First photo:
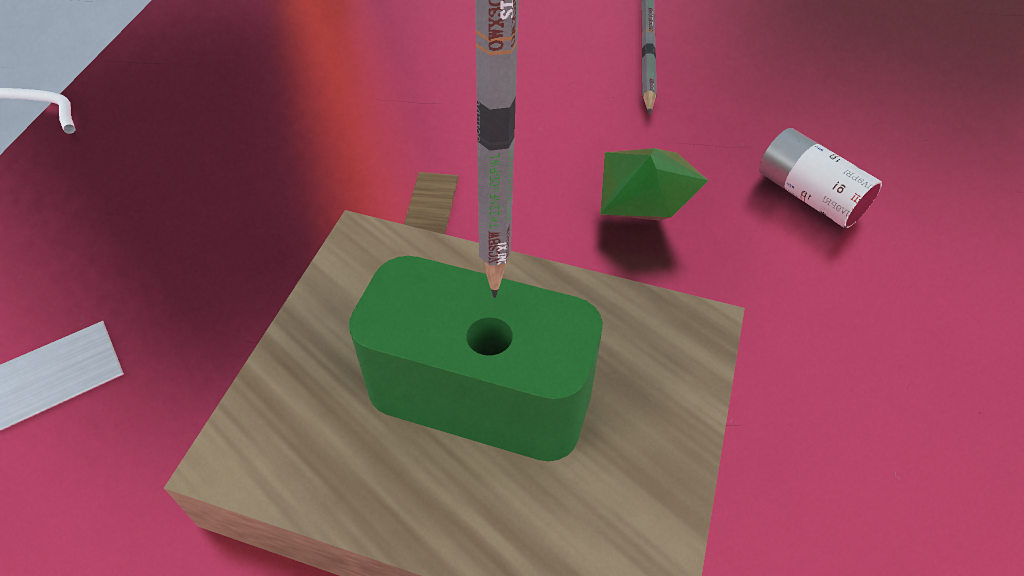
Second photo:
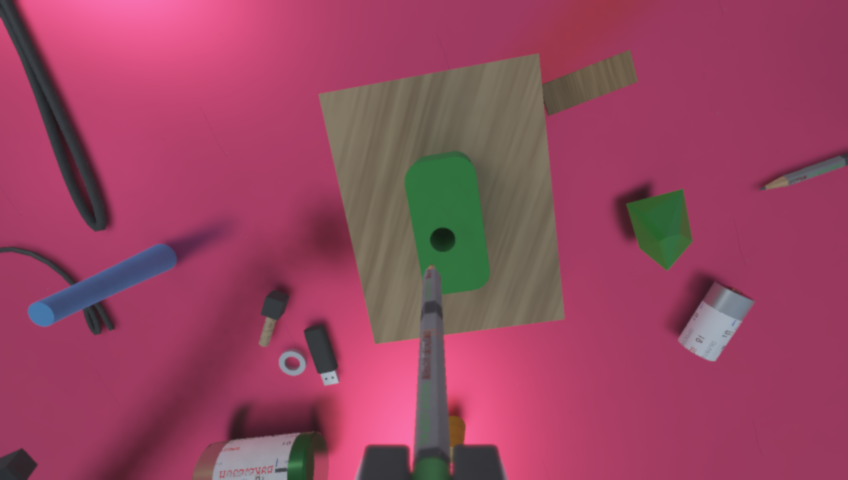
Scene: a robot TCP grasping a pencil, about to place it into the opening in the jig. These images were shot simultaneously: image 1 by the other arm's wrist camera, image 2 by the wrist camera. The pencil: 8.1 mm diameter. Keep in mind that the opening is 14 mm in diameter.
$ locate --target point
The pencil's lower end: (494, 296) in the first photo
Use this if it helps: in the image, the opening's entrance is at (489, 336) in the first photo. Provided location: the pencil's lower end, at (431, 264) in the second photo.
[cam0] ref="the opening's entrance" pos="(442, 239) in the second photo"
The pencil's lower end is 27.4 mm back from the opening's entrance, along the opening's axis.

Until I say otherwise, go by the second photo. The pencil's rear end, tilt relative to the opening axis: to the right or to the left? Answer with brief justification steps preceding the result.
Leading end at (431, 264)
50 mm back along its center line: (431, 307)
If it were straight, that would be at (425, 307)
The difference has a component of 5.9 px to the right
At about 2.68 px/mm, that's 5.9 / 2.68 = 2.2 mm
Its rear end leans asin(2.2 / 50) = 3° that way, so its leading end points to the left
Answer: Right
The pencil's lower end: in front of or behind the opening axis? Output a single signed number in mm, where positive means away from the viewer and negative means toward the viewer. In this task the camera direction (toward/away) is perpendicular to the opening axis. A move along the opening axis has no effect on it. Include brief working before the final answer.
The second photo: leading end at (431, 264), opening at (442, 239)
The first photo: leading end at (494, 296), opening at (489, 336)
Let g be the gap along the axis, d the offset away from the second photo's camera, and s the offset to the right in the second photo
s ≈ -4.3 mm
In the second photo it looks 12.3 mm out along the axis: 0.27 g + 0.96 d + 0.03 s = 12.3
In the first photo it looks 10.4 mm out along the axis: 0.57 g - 0.48 d + 0.66 s = 10.4
Solving: g = 27.6 mm, d = 5.2 mm
Answer: 5.2
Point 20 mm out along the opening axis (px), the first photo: (487, 295)
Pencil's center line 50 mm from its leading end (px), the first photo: (495, 146)
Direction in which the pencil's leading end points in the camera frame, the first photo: [-0.03, 0.65, 0.76]
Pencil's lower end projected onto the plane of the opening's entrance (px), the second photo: (434, 248)
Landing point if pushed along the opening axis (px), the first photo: (496, 354)
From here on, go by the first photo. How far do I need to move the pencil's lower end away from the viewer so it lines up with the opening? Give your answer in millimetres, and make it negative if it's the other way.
6.5
